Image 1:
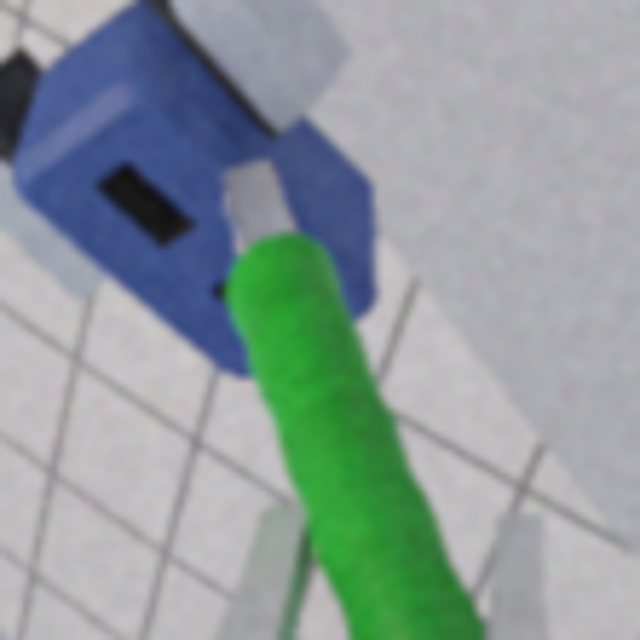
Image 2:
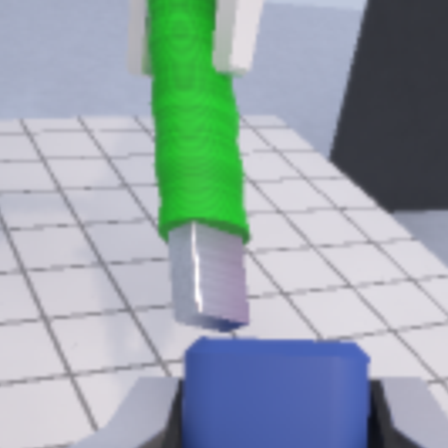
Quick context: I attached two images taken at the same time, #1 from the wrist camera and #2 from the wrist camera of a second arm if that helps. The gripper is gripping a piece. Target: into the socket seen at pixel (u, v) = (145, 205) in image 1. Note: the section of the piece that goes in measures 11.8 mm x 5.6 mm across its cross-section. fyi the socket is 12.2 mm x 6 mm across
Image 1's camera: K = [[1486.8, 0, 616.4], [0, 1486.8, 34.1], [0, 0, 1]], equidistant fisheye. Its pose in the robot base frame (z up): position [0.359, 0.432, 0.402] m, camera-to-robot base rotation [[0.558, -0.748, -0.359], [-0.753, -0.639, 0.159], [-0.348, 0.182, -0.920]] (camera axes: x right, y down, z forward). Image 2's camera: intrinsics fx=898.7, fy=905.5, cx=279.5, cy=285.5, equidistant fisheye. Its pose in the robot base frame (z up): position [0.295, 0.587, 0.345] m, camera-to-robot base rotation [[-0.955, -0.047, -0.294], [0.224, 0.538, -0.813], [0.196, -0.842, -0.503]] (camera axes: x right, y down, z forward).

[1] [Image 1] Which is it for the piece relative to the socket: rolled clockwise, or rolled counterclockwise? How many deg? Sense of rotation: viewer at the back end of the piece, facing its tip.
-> clockwise, 34°
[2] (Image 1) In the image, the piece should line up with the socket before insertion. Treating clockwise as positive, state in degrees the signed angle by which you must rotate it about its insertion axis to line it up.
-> -34°
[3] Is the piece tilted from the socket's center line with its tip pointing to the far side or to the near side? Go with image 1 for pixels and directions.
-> near side
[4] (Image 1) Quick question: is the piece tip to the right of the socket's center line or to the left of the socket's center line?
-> right
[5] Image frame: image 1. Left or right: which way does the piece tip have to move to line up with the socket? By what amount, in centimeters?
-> left, 1.20 cm
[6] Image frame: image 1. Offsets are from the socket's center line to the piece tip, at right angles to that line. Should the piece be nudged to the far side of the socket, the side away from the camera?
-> Yes
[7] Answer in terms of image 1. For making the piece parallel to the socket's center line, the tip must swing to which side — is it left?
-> no
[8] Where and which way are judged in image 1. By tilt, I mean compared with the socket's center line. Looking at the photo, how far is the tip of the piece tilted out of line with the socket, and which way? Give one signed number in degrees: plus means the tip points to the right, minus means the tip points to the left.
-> -16°
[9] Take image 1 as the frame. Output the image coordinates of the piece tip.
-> (251,202)
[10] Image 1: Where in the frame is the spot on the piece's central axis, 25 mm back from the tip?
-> (309,363)
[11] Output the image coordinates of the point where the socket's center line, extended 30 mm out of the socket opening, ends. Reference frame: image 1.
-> (116,390)
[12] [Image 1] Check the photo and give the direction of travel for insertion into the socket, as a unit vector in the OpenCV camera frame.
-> [-0.15, -0.52, 0.84]
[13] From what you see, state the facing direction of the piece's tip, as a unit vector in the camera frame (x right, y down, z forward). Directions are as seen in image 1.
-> [-0.40, -0.57, 0.71]
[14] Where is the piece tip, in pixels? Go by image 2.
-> (212,323)
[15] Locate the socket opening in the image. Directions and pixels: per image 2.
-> (281,339)
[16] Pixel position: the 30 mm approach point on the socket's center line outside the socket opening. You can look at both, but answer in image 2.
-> (287,133)
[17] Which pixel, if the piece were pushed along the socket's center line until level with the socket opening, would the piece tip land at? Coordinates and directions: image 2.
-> (212,337)
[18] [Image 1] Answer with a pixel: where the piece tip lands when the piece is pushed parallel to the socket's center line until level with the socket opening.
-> (252,191)
